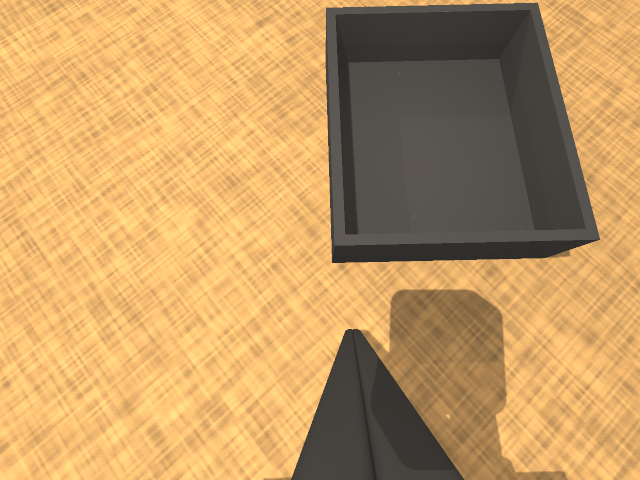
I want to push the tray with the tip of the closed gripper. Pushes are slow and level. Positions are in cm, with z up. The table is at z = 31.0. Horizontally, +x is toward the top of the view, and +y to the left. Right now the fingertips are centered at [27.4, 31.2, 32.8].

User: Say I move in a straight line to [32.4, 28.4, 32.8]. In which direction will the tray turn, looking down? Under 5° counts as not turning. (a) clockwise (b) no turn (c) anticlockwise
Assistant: b

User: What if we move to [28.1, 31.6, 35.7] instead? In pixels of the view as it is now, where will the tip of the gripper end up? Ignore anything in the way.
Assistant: [347, 304]

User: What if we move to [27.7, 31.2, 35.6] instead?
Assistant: [360, 320]

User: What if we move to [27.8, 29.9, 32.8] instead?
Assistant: [387, 319]

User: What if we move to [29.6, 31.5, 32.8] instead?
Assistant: [342, 270]
